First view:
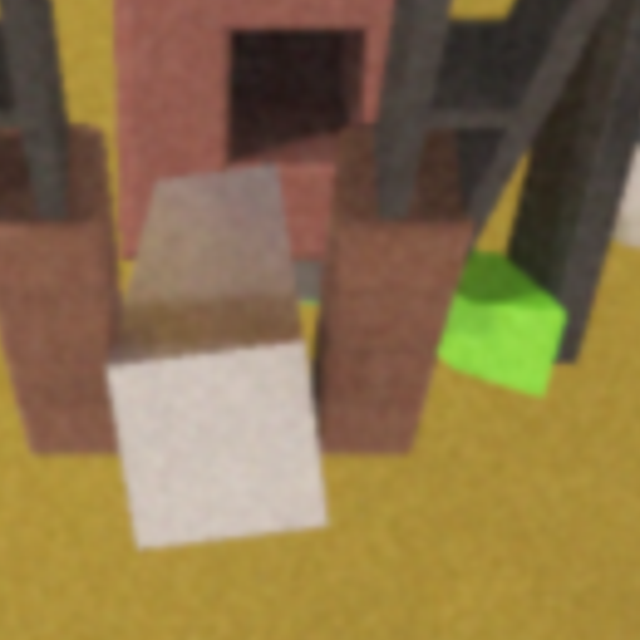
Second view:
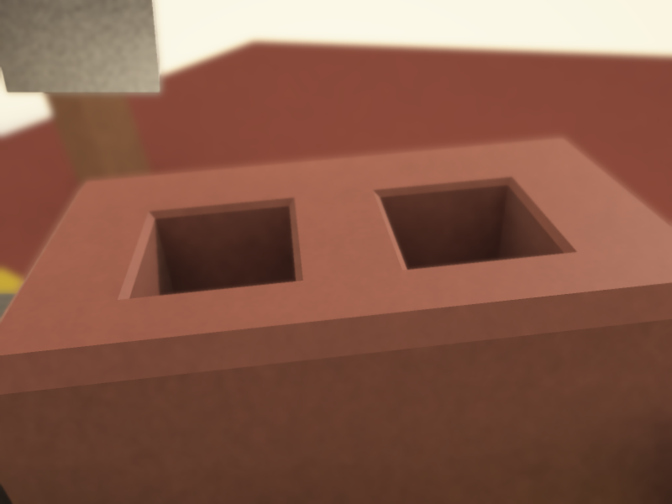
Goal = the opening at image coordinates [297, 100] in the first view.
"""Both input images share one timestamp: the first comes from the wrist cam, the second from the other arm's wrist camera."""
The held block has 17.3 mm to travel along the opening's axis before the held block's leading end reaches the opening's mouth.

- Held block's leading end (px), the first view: [224, 231]
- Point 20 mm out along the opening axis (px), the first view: [305, 145]
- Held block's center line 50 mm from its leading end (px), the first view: [221, 351]
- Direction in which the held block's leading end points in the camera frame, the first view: [0.01, -0.34, 0.94]
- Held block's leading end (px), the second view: [92, 74]
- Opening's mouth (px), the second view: [217, 242]
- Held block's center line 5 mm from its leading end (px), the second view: [85, 25]
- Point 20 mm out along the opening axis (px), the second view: [182, 61]
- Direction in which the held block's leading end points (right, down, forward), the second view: [-0.07, 0.85, 0.53]
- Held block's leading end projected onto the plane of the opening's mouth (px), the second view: [131, 213]
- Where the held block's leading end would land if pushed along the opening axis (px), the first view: [224, 187]

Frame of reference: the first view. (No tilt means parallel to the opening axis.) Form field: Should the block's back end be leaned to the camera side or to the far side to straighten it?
The back end should be leaned 7.1° to the far side.

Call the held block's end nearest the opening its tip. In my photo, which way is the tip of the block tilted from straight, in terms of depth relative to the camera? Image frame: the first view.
Away from the camera

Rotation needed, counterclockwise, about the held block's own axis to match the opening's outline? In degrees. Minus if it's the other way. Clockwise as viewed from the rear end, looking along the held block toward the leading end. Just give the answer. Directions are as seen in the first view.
-8.1

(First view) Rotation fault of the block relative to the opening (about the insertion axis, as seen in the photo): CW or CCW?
CCW

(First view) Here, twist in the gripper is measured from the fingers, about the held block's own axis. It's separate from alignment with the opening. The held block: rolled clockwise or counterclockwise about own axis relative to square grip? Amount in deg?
Counterclockwise, 8.0°

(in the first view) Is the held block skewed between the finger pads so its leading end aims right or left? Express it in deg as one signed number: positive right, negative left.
0.7

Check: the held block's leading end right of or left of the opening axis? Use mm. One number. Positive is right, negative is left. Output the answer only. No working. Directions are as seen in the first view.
-10.1

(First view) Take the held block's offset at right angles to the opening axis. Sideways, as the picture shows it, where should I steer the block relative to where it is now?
Further right

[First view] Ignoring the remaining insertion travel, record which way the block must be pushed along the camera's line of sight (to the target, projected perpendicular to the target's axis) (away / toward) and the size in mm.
Toward, 10.4 mm

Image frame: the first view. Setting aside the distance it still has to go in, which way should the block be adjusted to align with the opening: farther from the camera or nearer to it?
Nearer
